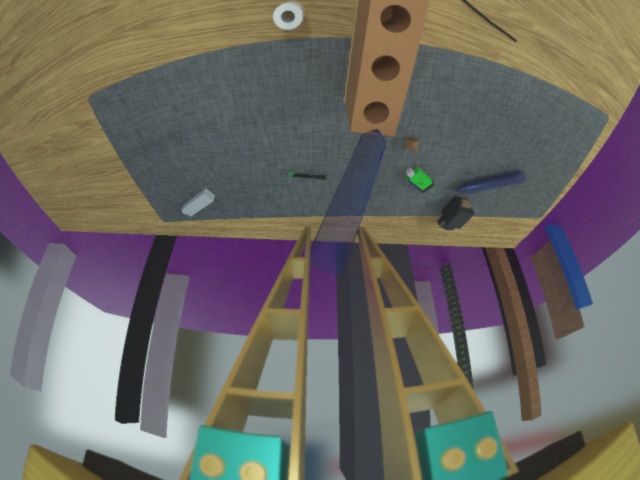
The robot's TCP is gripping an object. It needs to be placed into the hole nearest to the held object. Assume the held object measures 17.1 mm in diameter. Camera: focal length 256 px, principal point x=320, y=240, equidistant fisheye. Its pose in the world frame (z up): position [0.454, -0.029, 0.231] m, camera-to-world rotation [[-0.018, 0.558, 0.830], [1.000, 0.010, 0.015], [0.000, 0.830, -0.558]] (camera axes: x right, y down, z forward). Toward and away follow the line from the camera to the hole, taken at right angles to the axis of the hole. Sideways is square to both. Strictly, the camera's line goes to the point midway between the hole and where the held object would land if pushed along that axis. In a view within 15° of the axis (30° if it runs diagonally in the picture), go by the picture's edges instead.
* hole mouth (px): x=376, y=112
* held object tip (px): x=377, y=131
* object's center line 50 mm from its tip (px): x=359, y=176
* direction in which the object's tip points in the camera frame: [0.35, -0.79, 0.51]
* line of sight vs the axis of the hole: 29.6°
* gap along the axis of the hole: 20.9 mm
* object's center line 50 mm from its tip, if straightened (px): x=391, y=179
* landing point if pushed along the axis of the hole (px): x=372, y=117

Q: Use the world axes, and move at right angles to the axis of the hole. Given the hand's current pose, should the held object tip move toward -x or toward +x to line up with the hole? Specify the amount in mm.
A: -x, 3.9 mm

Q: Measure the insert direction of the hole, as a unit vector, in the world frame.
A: [0.00, 0.00, -1.00]

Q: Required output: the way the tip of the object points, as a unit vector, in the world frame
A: [-0.03, 0.34, -0.94]

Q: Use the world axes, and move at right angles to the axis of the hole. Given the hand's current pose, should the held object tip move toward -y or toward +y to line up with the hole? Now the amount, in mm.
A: +y, 2.5 mm

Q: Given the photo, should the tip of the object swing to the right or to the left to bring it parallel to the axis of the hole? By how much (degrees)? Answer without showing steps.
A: left, 18.9°

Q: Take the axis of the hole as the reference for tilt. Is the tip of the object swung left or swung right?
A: It's swung right.

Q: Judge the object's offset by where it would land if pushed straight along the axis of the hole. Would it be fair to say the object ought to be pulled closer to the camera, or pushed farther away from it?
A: pulled

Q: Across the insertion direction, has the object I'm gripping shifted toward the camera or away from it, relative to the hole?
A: It has shifted away from the camera.
